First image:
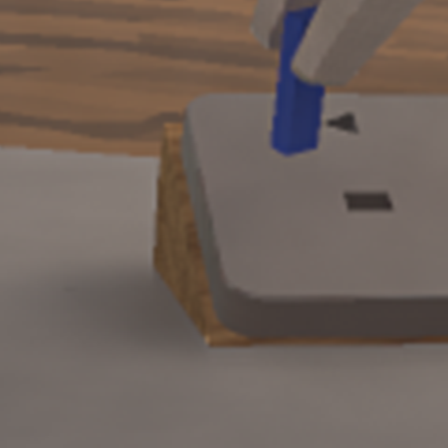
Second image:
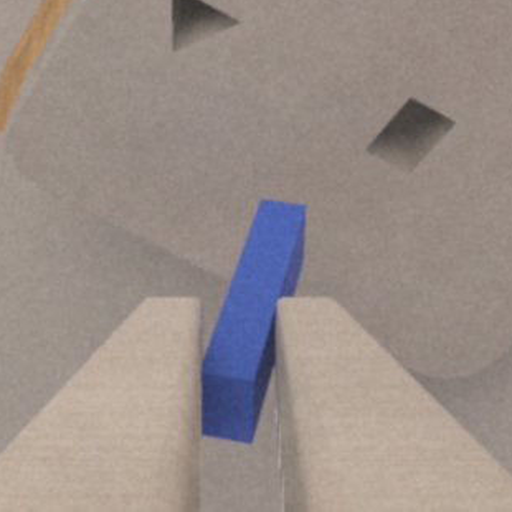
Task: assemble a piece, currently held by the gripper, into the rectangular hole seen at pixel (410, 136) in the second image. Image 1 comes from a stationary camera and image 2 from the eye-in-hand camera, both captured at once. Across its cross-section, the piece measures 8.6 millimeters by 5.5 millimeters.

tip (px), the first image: (293,147)
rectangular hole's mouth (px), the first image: (368,201)
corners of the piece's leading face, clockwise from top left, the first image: (269,147), (300,139), (317,148), (286,156)
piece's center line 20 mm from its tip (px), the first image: (304,58)
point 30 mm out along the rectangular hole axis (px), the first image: (387,78)
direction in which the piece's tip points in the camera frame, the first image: [-0.13, 0.97, 0.21]
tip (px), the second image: (282,230)
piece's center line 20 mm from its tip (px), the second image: (247,340)
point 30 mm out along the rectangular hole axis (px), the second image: (420,318)
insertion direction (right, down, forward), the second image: [0.10, -0.56, 0.82]
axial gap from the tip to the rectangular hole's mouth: 8 mm
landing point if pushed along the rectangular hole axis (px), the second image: (285,188)
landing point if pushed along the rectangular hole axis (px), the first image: (289,179)
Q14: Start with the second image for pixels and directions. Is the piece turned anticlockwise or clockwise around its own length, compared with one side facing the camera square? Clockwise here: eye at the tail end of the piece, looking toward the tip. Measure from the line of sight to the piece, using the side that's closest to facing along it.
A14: anticlockwise
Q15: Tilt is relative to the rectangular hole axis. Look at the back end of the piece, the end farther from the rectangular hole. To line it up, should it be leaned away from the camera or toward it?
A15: Away
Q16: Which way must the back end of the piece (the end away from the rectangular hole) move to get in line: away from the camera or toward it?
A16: Away from the camera
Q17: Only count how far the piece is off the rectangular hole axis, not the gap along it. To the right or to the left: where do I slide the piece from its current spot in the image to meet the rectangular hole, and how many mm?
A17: To the right, 15 mm
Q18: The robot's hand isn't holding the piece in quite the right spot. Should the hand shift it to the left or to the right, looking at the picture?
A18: It should shift it to the right.
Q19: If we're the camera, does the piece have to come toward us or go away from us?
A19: toward us
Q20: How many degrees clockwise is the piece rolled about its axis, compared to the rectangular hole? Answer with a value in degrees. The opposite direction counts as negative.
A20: -31
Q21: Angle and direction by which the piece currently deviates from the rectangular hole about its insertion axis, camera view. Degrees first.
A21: 31° counterclockwise
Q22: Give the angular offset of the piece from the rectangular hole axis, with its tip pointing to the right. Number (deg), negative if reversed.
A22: 8
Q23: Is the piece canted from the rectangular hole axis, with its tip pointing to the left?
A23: no
